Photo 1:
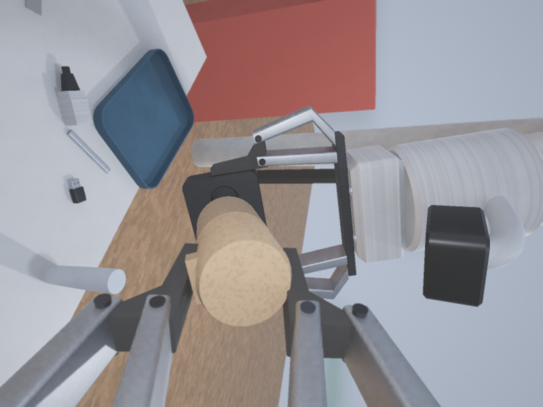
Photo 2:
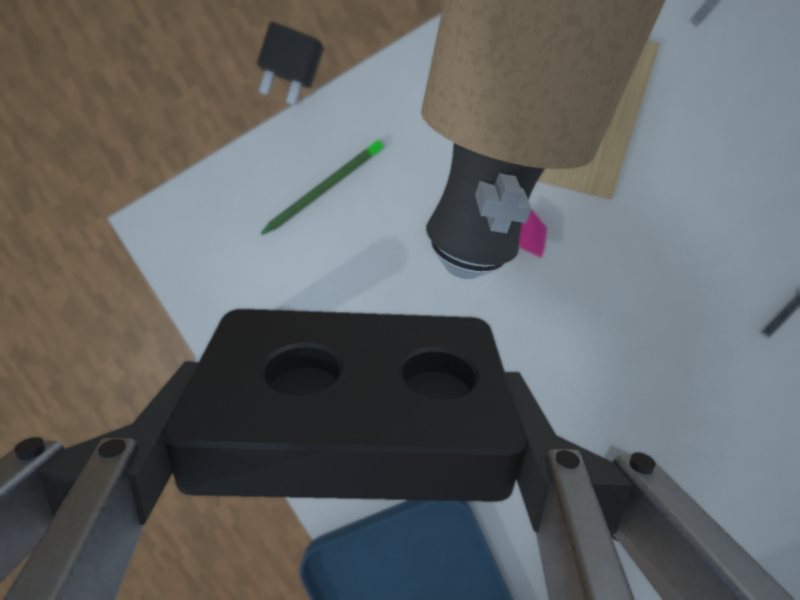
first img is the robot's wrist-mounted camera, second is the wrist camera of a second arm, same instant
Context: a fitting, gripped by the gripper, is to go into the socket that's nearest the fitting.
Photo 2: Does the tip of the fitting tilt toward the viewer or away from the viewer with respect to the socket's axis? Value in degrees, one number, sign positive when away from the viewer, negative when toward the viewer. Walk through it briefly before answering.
If it were straight, the fitting would be seen about 63° from end-on
It's seen about 57° from end-on
Its back end leans 63 - 57 = 6° toward the viewer, so its tip points away from the viewer
So: +6

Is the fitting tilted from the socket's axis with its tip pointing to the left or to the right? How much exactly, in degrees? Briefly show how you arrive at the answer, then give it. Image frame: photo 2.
Tip at (462, 267)
30 mm back along its center line: (506, 131)
If it were straight, that would be at (482, 122)
The difference has a component of 24.4 px to the right
At about 5.64 px/mm, that's 24.4 / 5.64 = 4.3 mm
Its back end leans asin(4.3 / 30) = 8° that way, so its tip points to the left
So: Left, 8°
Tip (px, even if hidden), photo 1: (224, 213)
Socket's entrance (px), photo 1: (224, 200)
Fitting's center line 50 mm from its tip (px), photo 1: (232, 238)
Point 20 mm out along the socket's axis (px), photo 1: (223, 210)
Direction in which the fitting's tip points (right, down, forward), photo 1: [-0.20, -0.19, 0.96]
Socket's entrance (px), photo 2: (439, 371)
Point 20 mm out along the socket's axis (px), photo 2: (447, 302)
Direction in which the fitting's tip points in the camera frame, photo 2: [-0.18, 0.77, 0.62]
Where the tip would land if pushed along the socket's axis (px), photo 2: (447, 374)
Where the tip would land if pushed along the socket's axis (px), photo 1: (225, 197)
